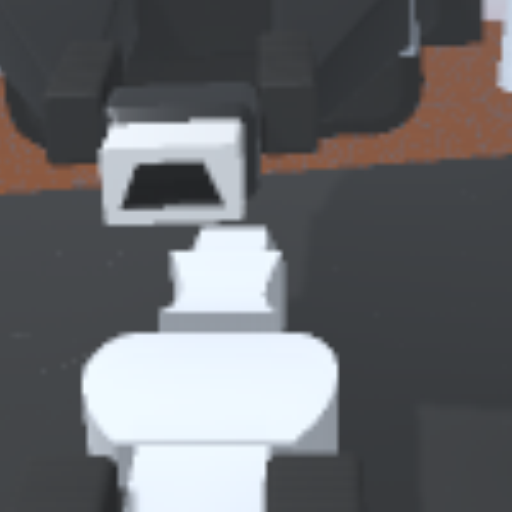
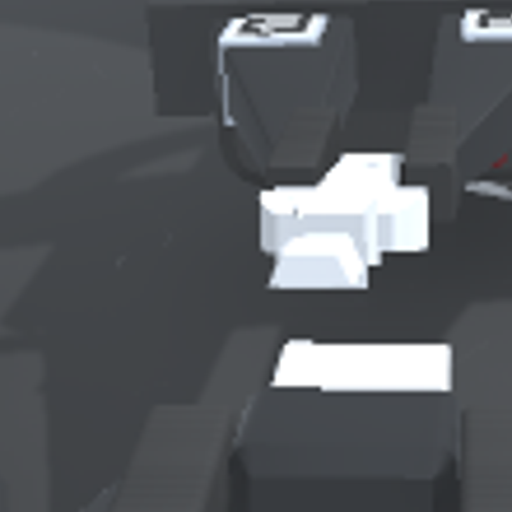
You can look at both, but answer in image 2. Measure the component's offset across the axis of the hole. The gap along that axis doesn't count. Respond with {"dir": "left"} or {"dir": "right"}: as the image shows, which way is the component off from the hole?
{"dir": "left"}
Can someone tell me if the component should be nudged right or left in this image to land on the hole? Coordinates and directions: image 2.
It should be nudged right.
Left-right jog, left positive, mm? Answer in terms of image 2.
-8.6 mm
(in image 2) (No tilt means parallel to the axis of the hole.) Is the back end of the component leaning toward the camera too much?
No
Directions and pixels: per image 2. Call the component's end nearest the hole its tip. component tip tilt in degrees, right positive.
-4
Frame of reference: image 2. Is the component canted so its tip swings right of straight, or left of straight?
Left
